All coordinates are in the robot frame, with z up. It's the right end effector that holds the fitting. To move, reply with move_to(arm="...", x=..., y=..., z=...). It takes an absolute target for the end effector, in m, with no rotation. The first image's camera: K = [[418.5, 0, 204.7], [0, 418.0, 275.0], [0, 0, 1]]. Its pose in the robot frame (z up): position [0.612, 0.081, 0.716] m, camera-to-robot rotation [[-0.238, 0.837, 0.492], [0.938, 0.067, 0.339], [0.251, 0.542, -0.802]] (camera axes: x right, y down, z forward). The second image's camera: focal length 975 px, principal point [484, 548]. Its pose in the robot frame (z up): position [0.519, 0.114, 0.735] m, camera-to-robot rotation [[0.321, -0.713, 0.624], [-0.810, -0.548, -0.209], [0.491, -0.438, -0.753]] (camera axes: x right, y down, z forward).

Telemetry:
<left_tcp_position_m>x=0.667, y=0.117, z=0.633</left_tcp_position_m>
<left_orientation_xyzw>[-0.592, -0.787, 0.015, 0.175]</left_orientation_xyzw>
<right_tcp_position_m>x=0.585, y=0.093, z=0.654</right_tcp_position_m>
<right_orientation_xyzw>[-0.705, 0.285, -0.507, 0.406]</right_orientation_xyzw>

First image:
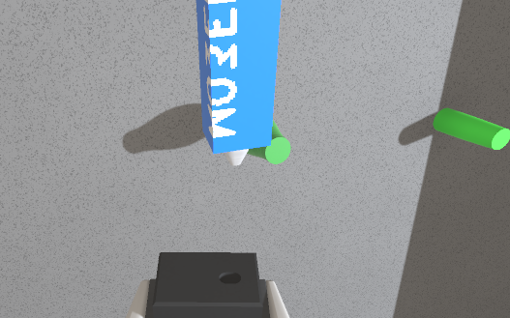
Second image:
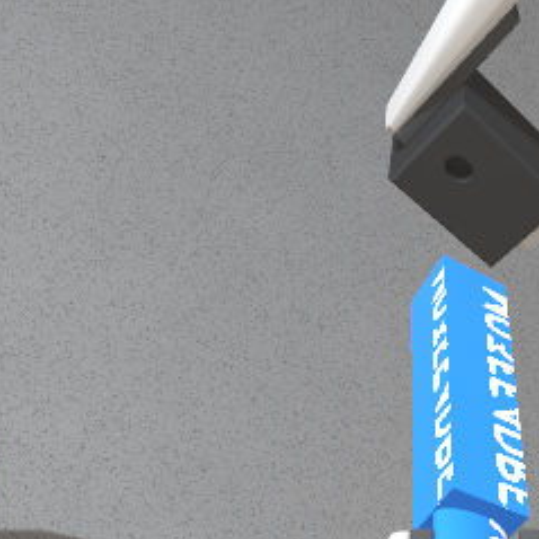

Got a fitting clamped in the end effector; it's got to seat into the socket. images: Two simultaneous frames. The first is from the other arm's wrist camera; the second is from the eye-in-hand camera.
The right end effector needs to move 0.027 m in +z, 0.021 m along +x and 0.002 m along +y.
move_to(arm="right", x=0.606, y=0.095, z=0.681)
